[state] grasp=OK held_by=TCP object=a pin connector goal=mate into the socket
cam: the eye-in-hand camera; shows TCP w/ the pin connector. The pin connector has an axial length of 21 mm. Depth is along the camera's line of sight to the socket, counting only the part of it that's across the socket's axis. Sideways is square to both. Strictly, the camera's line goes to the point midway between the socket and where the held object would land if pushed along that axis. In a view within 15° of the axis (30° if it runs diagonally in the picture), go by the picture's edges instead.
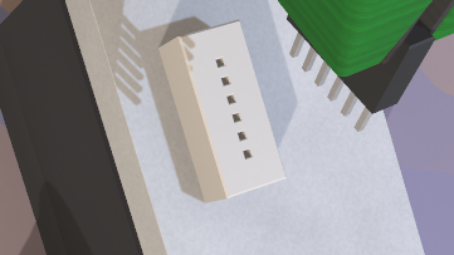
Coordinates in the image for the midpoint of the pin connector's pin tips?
(325,90)
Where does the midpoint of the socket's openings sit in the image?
(234,108)
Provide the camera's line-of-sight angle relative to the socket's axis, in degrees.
34°
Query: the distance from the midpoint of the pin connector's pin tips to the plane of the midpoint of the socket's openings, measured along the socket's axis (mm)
19.5 mm
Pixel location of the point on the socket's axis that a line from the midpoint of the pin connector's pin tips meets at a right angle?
(301,81)
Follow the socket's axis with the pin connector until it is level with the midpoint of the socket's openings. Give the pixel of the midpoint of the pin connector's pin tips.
(255,115)
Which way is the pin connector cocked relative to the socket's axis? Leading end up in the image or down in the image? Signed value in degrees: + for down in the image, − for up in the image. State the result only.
32
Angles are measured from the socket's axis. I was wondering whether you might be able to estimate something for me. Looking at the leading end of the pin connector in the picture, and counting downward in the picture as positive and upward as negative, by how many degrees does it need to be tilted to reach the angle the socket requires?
-32°
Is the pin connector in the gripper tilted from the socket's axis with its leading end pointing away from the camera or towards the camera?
away
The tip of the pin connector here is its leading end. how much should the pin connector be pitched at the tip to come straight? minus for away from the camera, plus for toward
+6°
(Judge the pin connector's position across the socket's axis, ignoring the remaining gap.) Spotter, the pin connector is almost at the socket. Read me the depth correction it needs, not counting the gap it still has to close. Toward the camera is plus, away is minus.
+3.7 mm
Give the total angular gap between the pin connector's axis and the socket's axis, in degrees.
32°
